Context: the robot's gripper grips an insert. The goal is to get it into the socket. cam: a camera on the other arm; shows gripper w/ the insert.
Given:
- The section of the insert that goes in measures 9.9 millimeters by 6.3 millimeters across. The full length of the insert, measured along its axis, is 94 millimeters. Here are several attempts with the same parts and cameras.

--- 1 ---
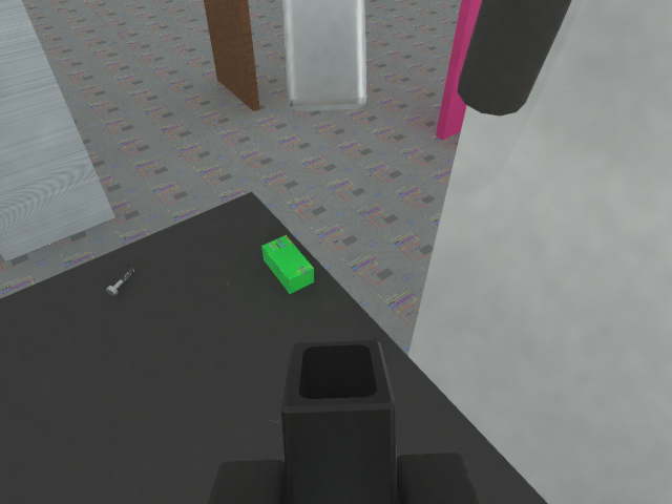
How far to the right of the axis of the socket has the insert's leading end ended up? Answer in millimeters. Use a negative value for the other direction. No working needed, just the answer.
0

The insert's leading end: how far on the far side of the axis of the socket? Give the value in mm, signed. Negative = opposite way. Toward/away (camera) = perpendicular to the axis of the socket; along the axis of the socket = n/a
0

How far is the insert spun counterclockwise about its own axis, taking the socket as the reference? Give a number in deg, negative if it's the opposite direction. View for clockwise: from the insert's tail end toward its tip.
0
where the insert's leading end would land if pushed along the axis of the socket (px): (337, 368)

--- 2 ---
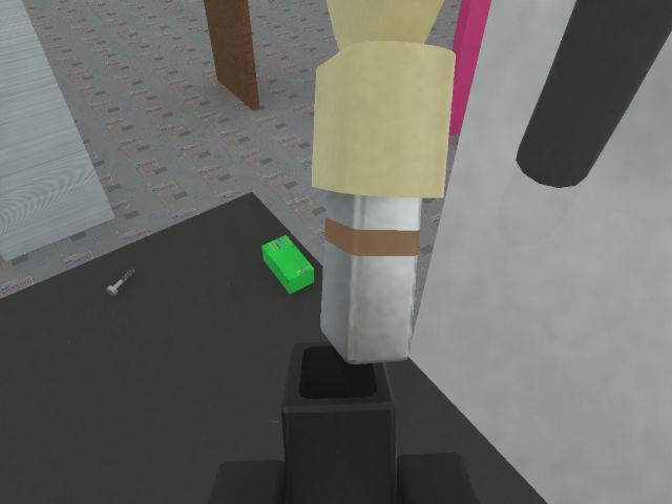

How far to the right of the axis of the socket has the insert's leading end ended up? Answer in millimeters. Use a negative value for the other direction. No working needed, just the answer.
3

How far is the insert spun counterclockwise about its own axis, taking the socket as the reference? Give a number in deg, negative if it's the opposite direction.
16
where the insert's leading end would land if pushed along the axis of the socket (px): (362, 368)

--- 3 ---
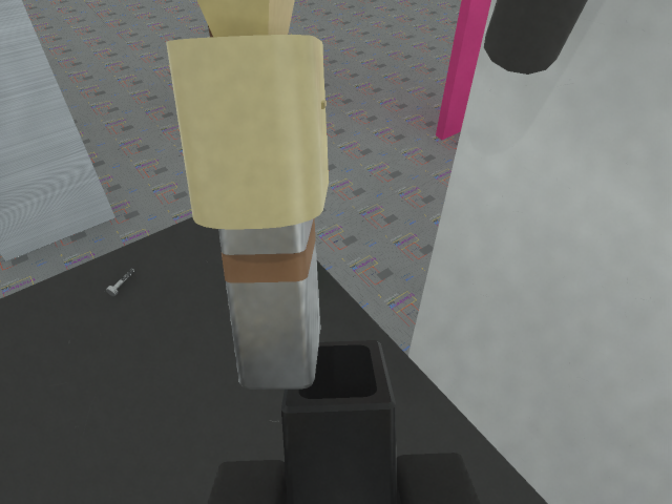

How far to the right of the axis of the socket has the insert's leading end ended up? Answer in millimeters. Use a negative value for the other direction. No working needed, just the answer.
-5

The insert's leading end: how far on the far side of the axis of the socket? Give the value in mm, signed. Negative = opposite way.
-3

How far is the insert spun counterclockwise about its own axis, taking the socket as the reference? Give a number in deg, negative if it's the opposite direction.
-3
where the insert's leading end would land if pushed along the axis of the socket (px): (285, 390)

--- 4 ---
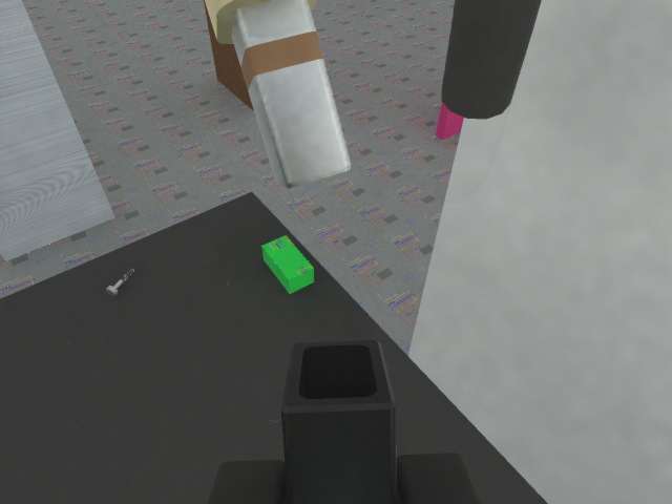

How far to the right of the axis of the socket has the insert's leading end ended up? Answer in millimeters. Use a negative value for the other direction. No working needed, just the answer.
-2

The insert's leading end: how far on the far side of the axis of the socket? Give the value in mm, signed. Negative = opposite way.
4

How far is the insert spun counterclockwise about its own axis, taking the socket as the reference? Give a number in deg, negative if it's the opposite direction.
13
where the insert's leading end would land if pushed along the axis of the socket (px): (319, 353)
